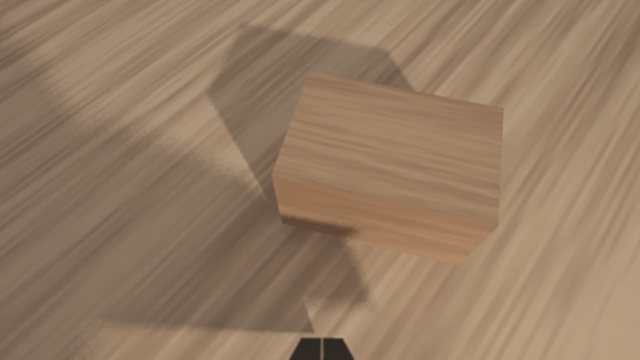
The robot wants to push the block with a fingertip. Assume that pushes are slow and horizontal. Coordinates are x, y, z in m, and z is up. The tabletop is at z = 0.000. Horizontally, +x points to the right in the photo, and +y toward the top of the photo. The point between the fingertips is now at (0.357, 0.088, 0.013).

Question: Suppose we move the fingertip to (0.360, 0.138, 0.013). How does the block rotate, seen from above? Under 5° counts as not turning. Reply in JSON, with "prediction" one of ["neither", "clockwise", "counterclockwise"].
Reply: {"prediction": "clockwise"}
